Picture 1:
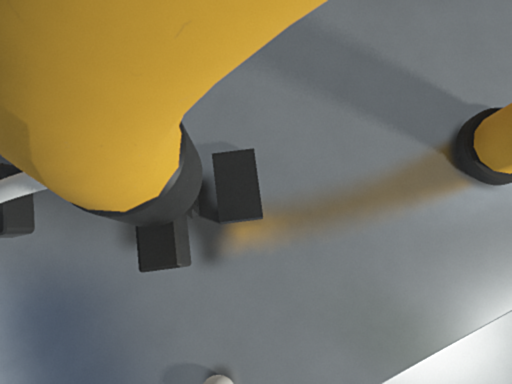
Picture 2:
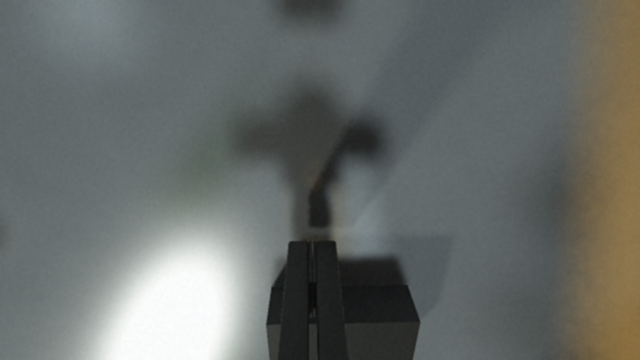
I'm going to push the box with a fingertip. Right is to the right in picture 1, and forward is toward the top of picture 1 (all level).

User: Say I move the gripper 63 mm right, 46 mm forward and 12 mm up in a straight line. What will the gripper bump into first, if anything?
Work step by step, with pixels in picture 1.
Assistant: Path of the gripper's tip: (189, 206) to (245, 164)
Height above the table: 13 mm to 25 mm
After 27 mm, a finger hits the box at (217, 198).
Answer: The box
